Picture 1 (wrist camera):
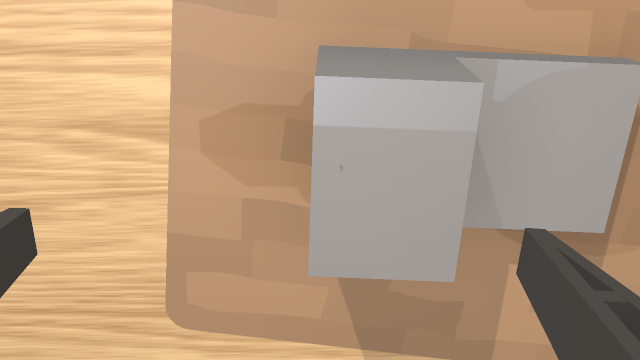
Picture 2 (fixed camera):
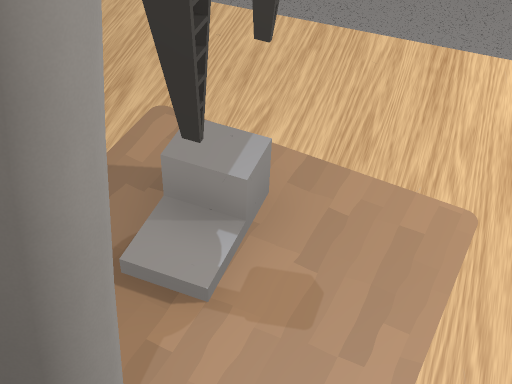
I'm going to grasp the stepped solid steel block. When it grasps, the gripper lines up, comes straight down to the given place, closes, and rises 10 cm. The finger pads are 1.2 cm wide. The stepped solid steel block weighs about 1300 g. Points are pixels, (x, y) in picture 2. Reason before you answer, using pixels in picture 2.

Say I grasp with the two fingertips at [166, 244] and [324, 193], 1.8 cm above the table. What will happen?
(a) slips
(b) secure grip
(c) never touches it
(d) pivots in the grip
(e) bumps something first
Way in: clear.
The fingers overlap it by 3.0 cm from their tips.
They meet a corner or a slope.
That's too steep for friction to hold.
Answer: a
